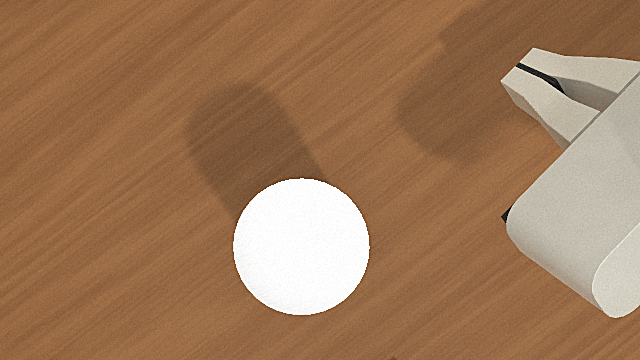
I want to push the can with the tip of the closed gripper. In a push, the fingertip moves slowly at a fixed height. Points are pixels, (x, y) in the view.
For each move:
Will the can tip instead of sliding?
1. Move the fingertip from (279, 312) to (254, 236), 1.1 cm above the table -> No.
